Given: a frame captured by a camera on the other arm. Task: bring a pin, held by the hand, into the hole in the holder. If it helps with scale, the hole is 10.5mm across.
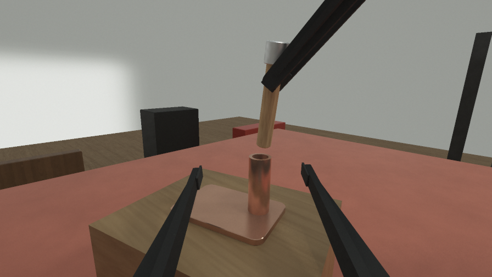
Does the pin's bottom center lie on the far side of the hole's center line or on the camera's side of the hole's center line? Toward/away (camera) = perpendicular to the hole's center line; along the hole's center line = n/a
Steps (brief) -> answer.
Bottom at (263, 145), hole at (260, 156)
Gap along the axis ≈ 3.6 mm
Pushed straight in, it lands at (263, 150)
Its miss has a component of 6.2 px away from the camera
Scale that way ≈ 0.45 px/mm
Offset = 6.2 / 0.45 = 13.8 mm
So: far side
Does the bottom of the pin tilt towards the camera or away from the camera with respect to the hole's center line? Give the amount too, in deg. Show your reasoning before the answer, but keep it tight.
If it were straight, the pin would be seen about 75° from end-on
It's seen about 65° from end-on
Its tail end leans 75 - 65 = 10° towards the camera, so its bottom points away from the camera
So: 10° away
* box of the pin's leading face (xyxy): [257, 143, 269, 148]
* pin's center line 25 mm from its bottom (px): (268, 110)
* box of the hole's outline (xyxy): [252, 154, 268, 159]
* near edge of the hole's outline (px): (260, 159)
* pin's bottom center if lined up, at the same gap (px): (260, 151)
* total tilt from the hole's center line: 11°
